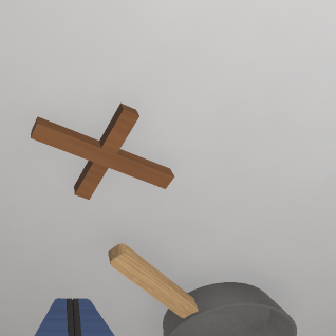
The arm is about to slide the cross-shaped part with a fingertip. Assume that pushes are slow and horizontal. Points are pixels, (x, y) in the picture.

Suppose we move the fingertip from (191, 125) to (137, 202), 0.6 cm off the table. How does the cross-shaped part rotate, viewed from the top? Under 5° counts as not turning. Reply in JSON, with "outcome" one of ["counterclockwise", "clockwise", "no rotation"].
{"outcome": "clockwise"}
